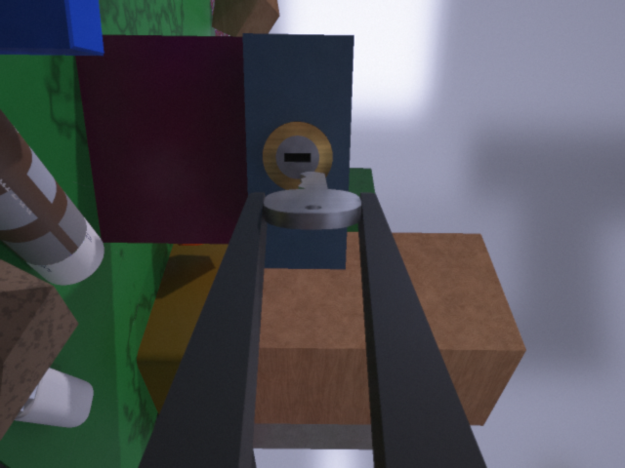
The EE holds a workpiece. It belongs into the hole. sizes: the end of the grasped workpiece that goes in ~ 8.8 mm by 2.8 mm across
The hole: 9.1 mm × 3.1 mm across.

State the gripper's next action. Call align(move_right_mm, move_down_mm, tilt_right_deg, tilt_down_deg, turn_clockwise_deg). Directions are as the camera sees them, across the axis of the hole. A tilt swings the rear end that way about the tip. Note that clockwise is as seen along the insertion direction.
align(-4.4, -4.5, -1, 0, 1)
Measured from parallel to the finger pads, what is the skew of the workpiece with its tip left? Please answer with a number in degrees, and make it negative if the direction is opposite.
1
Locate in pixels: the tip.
(310, 176)
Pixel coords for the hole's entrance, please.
(297, 157)
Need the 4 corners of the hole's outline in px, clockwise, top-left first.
(284, 152), (311, 153), (310, 162), (284, 161)
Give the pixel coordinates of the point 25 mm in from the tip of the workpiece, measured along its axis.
(311, 194)
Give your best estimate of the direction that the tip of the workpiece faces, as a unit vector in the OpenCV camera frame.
[-0.02, -0.32, 0.95]
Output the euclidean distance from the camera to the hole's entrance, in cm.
16.0 cm
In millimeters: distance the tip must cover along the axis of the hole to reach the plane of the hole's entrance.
Unclear from nearly end-on: roughly 0 to 16 mm. A look from the side would help.
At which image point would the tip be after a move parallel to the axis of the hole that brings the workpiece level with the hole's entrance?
(310, 170)
